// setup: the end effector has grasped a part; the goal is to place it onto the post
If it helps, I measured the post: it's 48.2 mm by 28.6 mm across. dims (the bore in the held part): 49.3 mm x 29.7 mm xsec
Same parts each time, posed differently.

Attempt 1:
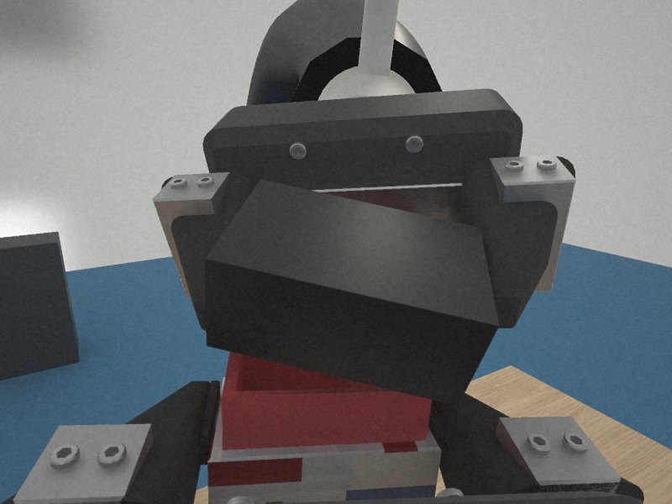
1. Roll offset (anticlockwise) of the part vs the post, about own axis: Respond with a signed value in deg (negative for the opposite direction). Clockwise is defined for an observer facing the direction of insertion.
-15
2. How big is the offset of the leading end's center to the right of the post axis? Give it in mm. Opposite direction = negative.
4.0
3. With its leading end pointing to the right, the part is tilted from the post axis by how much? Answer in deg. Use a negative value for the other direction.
-6
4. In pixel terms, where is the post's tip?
(323, 361)
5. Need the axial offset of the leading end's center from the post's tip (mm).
13.8

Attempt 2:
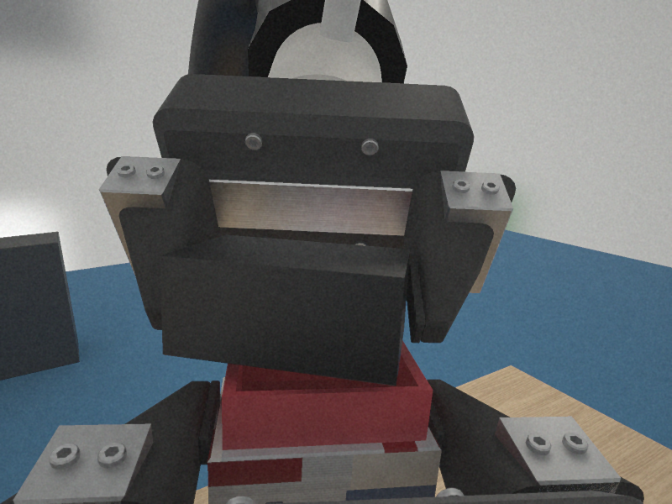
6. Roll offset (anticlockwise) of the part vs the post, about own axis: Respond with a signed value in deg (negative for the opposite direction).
-19
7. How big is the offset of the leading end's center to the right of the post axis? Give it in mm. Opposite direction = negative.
-7.5
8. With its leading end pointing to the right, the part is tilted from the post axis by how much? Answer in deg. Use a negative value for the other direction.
1
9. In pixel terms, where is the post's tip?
(323, 361)
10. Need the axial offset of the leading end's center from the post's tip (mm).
4.8

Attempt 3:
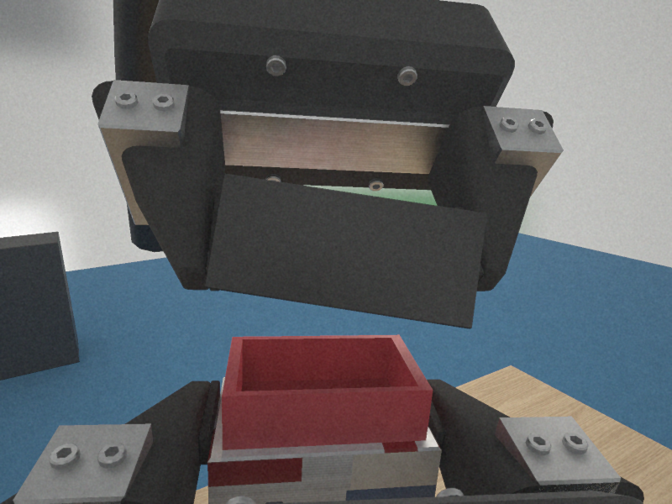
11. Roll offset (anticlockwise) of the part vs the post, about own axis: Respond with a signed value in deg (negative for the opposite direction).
-10
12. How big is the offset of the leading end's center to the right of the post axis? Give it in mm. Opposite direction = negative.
2.6
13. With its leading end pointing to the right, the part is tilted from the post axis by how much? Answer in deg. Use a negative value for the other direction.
-5
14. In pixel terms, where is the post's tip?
(323, 361)
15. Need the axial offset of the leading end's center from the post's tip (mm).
17.9

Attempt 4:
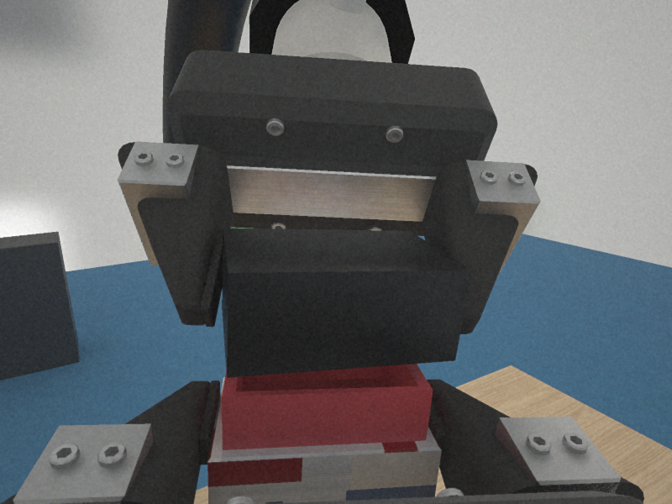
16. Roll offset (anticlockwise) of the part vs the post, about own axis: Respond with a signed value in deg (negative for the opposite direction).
7
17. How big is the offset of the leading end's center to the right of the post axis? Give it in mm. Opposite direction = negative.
1.3
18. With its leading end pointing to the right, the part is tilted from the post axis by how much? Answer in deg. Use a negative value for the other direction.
-2
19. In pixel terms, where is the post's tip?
(323, 361)
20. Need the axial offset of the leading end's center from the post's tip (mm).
6.7

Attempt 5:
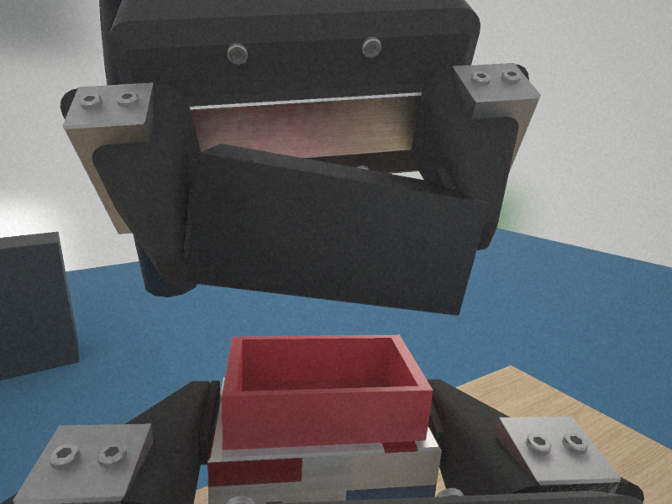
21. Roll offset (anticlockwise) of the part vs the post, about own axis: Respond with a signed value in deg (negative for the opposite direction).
0
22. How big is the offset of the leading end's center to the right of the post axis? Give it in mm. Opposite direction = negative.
-1.9
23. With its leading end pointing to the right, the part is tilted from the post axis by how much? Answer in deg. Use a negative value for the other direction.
-7
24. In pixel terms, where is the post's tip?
(323, 361)
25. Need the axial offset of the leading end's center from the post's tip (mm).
26.1

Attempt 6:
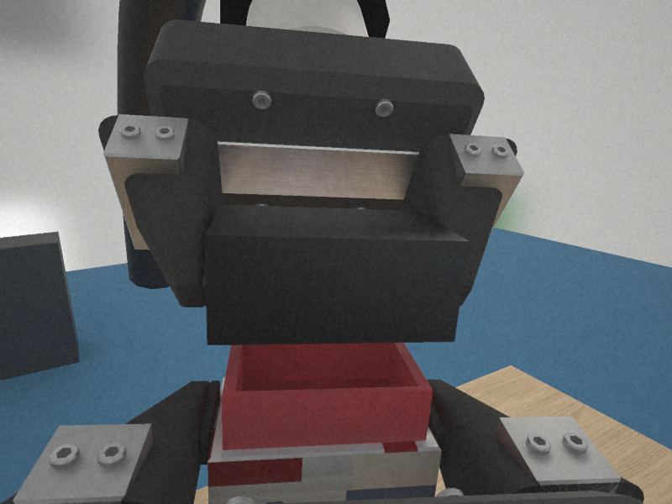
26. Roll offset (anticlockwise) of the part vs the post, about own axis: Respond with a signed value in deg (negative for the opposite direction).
0
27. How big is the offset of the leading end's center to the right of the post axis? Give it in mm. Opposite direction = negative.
0.0
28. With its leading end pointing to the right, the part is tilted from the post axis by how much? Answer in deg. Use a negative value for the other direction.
0
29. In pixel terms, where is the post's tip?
(323, 361)
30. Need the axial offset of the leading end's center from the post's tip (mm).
13.5

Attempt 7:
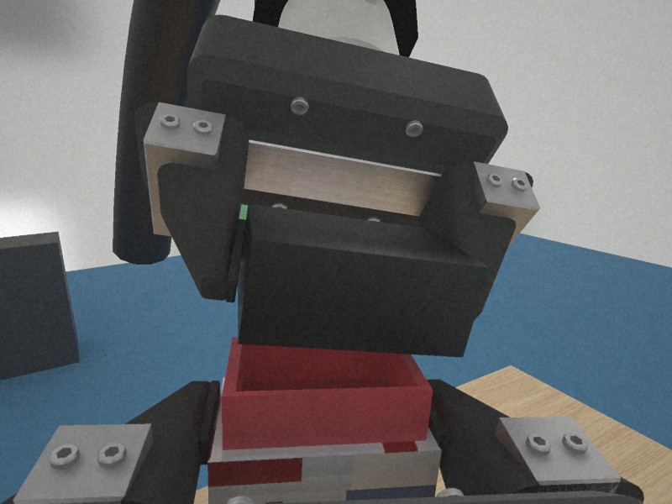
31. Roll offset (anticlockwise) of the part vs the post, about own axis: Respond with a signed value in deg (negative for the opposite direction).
4
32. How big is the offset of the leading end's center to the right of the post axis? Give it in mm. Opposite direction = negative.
3.9
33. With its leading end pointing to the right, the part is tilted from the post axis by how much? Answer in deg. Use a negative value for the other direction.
-7
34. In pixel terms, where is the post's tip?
(323, 361)
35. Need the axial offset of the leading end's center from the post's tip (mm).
10.1

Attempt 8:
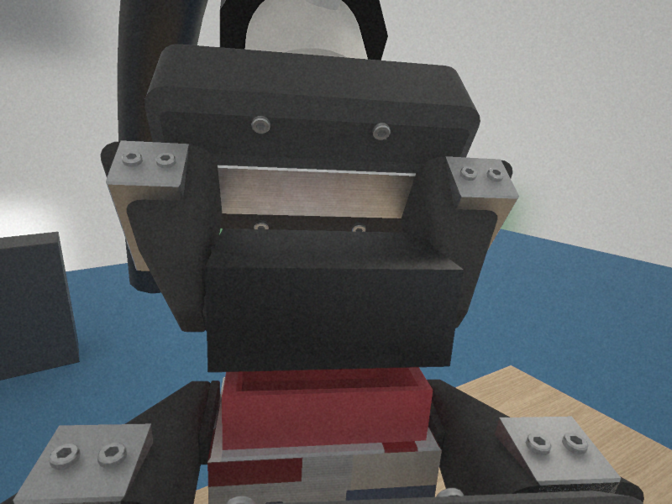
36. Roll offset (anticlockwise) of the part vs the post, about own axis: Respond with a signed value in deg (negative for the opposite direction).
0
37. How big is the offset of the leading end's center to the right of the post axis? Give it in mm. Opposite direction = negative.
-0.1
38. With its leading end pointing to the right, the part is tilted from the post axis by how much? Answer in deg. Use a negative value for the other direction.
0
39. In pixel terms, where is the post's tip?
(323, 361)
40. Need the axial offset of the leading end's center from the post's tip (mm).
7.0
